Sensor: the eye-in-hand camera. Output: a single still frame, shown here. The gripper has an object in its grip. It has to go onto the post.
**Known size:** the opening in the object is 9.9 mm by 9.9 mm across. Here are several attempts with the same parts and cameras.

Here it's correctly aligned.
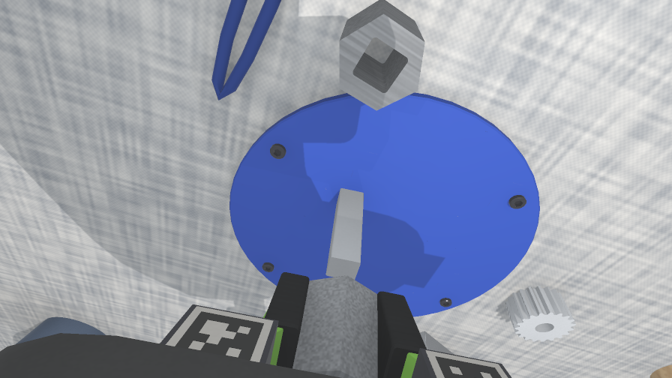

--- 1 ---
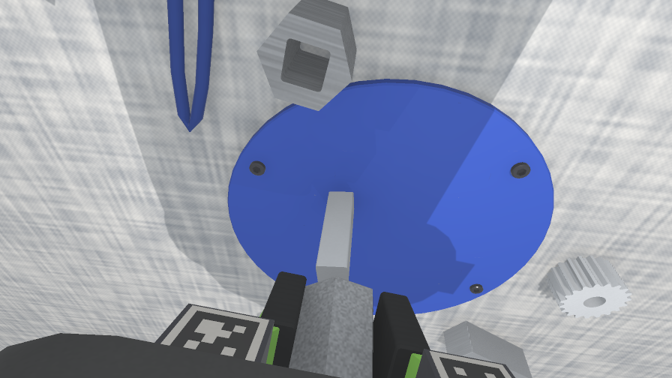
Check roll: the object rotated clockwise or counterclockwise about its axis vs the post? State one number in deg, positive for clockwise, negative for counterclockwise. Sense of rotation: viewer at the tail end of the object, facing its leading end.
-2

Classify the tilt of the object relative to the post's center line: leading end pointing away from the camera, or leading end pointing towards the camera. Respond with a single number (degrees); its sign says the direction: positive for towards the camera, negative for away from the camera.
2
